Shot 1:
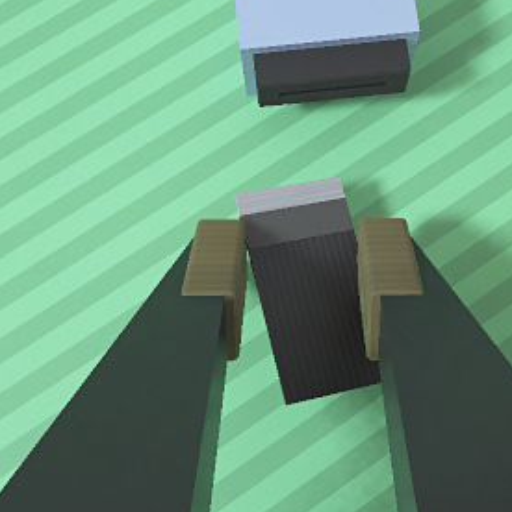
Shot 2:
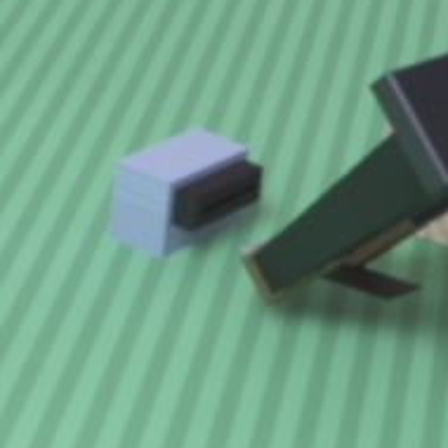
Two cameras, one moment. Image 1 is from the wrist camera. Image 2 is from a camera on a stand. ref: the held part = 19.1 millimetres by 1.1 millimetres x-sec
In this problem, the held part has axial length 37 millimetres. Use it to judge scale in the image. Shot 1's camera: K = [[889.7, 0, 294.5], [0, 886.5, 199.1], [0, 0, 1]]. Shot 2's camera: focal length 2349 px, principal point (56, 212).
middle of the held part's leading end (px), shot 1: (287, 186)
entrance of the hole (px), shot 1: (333, 90)
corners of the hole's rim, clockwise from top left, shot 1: (278, 93), (388, 82), (387, 86), (278, 97)
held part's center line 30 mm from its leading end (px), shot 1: (331, 353)
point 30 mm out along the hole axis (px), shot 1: (354, 252)
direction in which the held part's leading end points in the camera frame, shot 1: [-0.25, -0.93, 0.29]
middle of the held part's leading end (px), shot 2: (259, 243)
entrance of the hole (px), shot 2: (229, 199)
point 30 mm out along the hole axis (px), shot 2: (334, 242)
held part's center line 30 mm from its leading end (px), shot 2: (378, 284)
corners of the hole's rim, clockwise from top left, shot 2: (204, 208), (253, 185), (253, 191), (203, 214)
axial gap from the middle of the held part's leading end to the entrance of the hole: 16.3 mm
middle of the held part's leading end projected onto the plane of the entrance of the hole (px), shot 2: (202, 220)
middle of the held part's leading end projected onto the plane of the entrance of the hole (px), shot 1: (277, 101)
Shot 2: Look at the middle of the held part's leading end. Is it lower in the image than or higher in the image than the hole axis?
lower
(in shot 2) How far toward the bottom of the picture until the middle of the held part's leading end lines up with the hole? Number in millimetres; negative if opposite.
-6.8
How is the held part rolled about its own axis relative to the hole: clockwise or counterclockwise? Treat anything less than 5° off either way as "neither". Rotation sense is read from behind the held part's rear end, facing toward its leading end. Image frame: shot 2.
clockwise
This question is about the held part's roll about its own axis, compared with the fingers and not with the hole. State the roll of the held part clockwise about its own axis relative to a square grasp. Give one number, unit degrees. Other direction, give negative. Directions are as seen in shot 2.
13
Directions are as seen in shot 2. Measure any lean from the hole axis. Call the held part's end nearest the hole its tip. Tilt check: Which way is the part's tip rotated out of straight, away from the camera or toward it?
The tip is rotated 7° toward the camera.
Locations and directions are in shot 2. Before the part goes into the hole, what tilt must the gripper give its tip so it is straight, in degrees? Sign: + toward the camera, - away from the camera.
-7°
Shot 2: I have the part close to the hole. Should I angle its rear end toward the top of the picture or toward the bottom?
Bottom
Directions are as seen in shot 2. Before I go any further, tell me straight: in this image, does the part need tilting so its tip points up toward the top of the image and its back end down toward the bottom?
Yes
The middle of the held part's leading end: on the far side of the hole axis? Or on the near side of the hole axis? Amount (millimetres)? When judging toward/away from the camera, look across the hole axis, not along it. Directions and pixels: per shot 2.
near side, 7.7 mm
